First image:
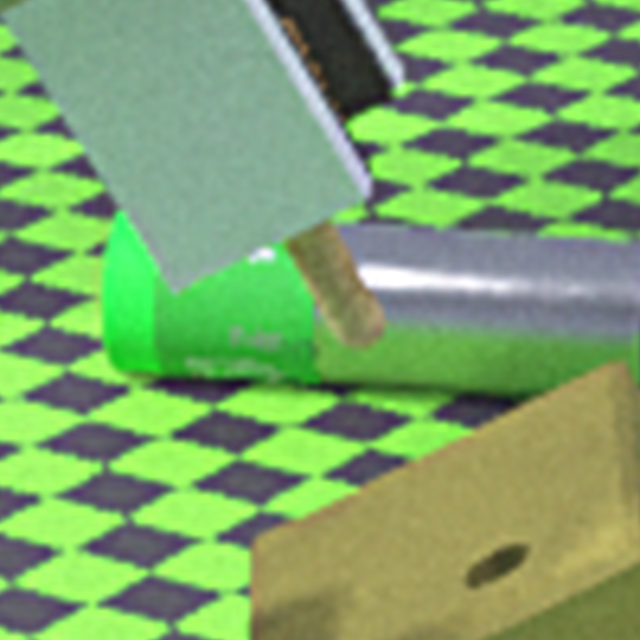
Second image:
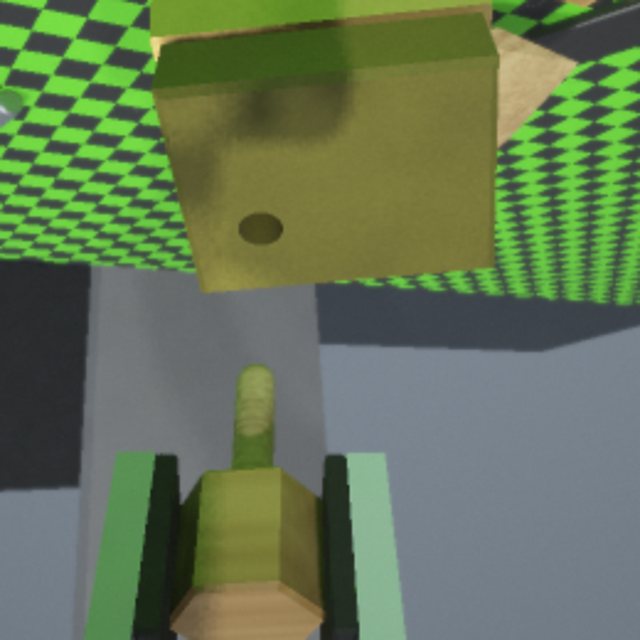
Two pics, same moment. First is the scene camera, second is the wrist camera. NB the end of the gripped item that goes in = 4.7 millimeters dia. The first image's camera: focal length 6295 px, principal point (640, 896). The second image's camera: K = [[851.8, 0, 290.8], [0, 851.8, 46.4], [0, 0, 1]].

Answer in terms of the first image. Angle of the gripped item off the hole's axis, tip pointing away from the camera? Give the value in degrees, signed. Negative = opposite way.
+1
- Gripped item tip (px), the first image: (371, 344)
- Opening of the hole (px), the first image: (496, 565)
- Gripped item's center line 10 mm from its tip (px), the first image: (316, 248)
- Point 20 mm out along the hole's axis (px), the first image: (388, 378)
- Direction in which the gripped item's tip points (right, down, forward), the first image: [0.45, 0.78, 0.42]
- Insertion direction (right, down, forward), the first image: [0.46, 0.79, 0.41]
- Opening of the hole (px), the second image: (260, 229)
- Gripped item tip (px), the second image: (256, 367)
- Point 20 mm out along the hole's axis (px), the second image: (257, 342)
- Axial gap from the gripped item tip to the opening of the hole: 23.5 mm
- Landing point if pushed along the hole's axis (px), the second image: (260, 230)
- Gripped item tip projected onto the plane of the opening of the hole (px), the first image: (499, 564)
